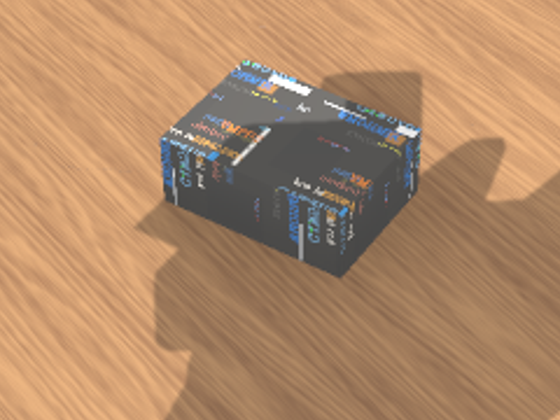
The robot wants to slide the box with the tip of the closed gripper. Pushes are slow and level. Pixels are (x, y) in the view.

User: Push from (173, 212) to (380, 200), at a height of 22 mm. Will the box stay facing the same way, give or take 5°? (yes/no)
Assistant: no
